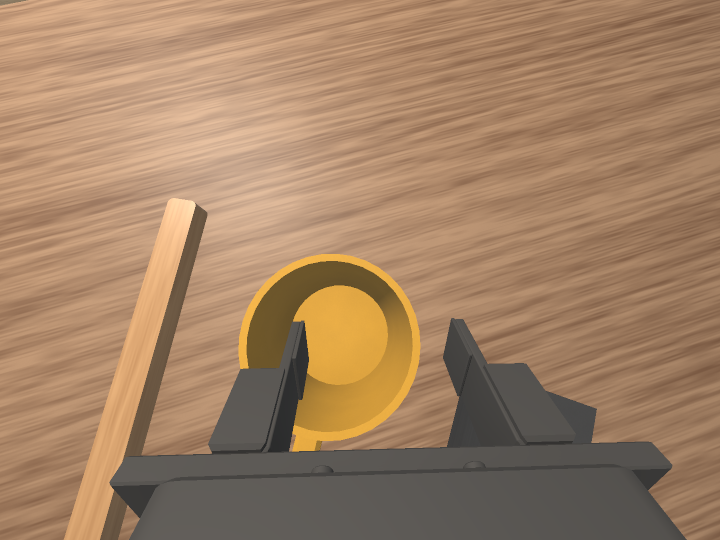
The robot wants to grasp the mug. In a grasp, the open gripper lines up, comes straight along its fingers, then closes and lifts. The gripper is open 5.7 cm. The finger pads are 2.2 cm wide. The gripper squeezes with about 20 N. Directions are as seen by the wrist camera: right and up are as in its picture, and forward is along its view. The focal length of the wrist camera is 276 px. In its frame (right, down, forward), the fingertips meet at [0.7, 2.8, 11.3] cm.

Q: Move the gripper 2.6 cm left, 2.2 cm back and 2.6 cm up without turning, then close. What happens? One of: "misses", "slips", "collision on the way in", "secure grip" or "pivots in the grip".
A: misses

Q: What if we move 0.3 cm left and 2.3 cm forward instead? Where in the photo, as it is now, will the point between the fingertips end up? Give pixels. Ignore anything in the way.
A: [368, 328]

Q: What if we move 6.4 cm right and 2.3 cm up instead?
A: [533, 282]

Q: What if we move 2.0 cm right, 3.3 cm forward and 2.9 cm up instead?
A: [410, 269]

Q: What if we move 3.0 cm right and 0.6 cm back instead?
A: [455, 344]

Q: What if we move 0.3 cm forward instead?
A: [376, 337]

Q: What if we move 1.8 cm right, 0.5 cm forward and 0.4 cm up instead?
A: [419, 327]

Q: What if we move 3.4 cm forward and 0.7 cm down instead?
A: [373, 335]

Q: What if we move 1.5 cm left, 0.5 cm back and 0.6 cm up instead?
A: [339, 327]
